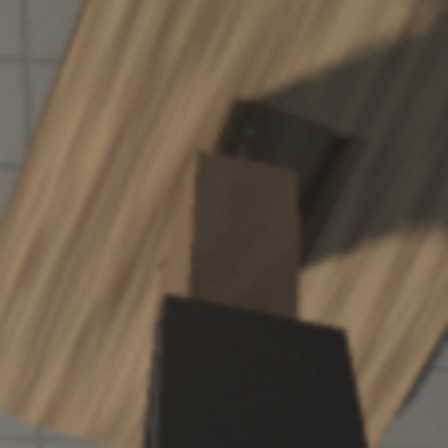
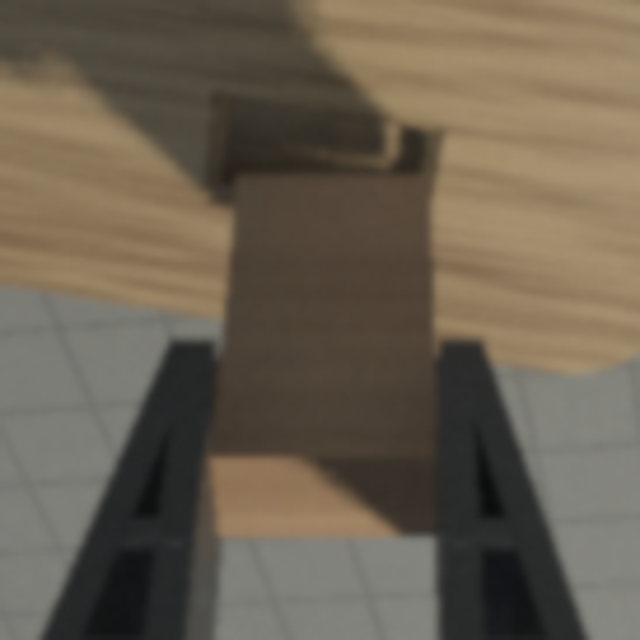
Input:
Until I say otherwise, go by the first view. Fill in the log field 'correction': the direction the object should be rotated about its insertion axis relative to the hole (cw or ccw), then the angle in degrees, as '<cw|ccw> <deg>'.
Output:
cw 7
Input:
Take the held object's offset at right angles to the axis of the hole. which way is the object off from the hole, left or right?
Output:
left
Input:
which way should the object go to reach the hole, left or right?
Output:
right
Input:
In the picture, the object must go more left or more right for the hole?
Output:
More right
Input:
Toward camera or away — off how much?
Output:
0.8 mm away from the camera.
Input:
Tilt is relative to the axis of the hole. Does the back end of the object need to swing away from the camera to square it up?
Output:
No
